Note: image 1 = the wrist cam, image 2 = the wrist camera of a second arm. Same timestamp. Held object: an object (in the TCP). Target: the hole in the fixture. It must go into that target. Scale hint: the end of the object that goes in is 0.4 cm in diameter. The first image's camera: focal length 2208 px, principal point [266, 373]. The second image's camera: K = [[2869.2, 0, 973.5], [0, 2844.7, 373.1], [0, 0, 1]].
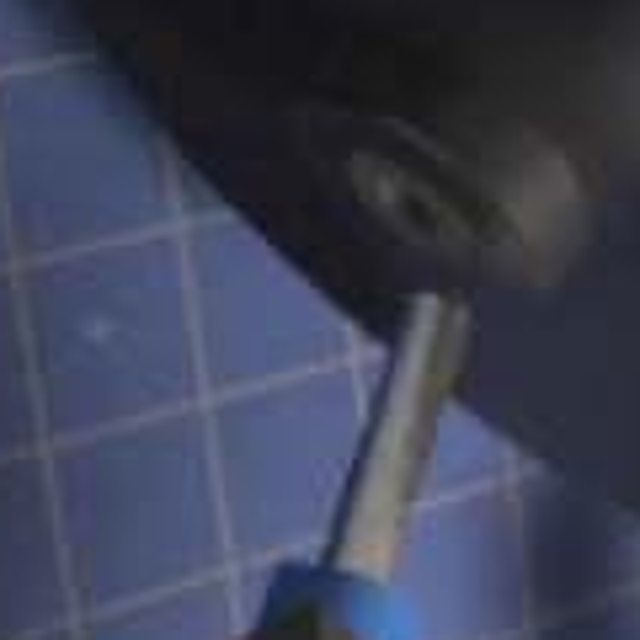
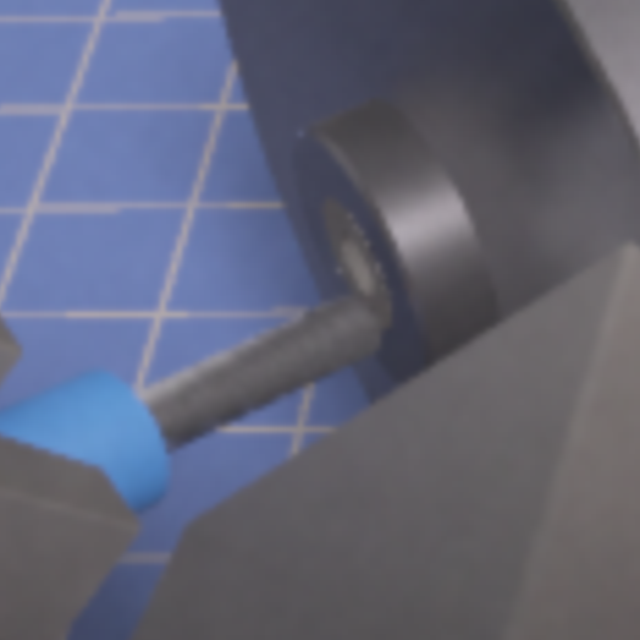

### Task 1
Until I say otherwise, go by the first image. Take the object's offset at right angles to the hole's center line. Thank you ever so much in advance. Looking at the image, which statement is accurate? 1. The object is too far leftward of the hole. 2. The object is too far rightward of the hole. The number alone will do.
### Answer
2

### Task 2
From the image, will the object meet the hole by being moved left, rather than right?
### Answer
Yes

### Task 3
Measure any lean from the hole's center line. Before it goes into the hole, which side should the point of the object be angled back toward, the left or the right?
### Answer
It should be angled back toward the right.

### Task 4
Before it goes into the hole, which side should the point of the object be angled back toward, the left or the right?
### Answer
It should be angled back toward the right.

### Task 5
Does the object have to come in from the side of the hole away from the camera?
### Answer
Yes

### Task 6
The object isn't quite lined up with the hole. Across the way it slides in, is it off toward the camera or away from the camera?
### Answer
away

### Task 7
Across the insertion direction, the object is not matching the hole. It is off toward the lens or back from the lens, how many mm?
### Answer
Back from the lens, 2 mm.
